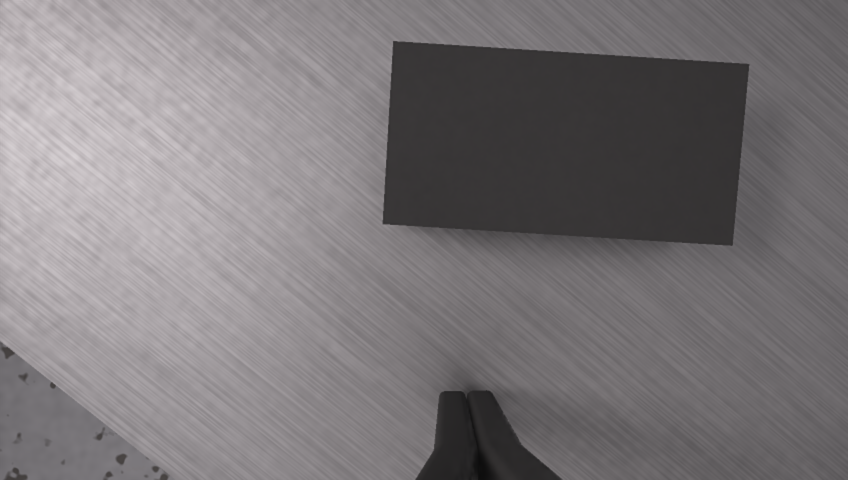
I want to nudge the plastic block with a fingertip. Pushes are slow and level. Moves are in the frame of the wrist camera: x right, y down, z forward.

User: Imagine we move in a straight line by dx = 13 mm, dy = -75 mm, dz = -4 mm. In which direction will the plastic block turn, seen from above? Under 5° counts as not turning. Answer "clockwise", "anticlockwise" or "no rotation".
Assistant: clockwise
